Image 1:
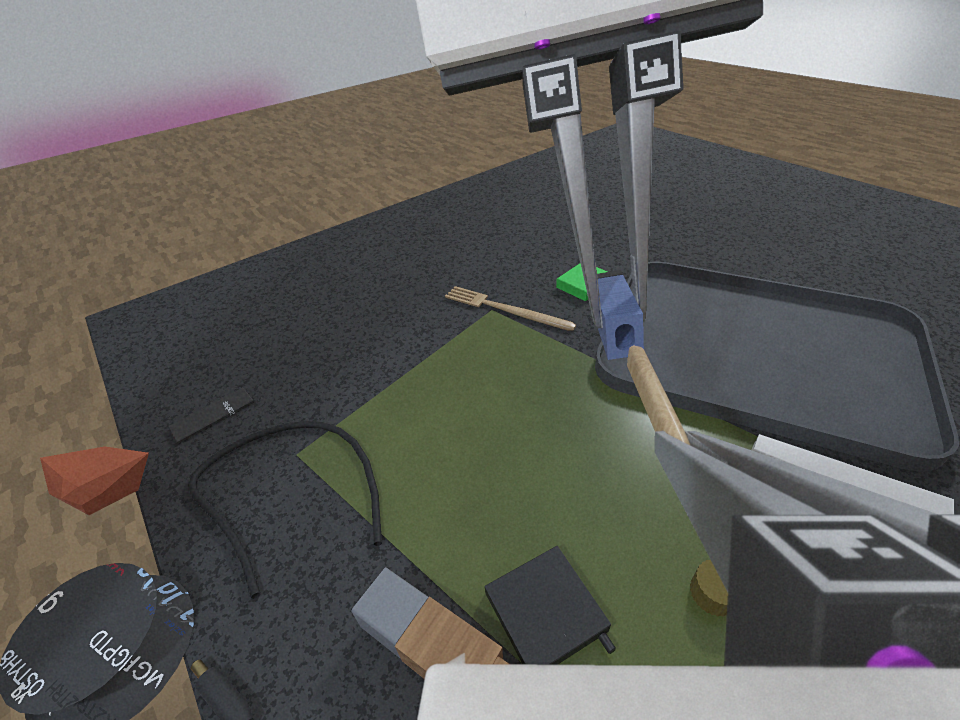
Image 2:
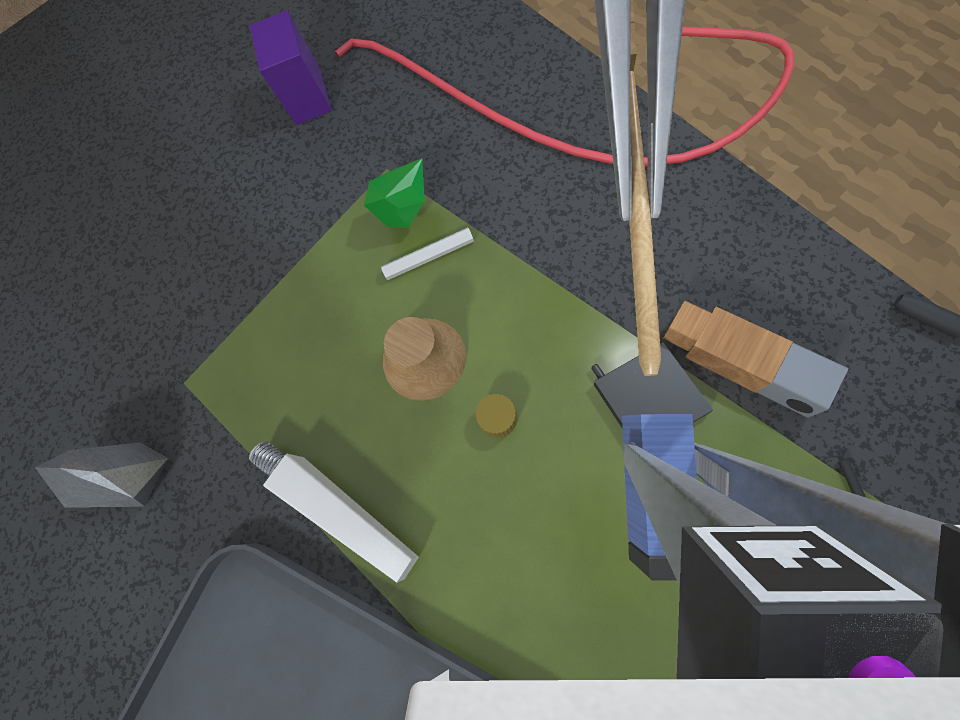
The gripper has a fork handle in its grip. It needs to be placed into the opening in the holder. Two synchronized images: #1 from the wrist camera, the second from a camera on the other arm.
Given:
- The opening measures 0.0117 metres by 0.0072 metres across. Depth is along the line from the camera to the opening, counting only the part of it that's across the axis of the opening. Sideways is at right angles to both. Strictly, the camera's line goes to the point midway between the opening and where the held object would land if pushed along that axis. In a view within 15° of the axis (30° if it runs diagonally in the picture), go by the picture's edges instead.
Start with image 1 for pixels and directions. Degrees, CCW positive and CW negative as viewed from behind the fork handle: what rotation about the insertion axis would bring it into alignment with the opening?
9°
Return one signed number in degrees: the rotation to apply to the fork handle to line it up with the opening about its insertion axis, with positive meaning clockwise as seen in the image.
-9
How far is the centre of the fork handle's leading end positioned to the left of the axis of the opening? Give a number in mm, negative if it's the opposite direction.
-0.5
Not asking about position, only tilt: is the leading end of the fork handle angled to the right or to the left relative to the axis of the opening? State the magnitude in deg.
1 degree left
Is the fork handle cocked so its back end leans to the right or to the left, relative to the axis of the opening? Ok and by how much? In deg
1 degree right
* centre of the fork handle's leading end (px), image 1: (632, 352)
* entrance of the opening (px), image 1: (624, 337)
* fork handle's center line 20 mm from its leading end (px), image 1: (647, 384)
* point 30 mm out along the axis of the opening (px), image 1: (644, 383)
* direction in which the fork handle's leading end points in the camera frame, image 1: [0.02, -0.53, 0.85]
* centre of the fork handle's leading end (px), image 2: (651, 374)
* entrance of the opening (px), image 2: (654, 414)
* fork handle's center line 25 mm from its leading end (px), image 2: (644, 290)
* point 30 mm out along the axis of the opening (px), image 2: (648, 311)
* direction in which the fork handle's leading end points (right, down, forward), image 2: [0.03, 0.99, -0.12]
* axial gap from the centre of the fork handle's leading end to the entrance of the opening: 11.4 mm
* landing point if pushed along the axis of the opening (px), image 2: (653, 414)
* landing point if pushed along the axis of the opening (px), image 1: (626, 336)
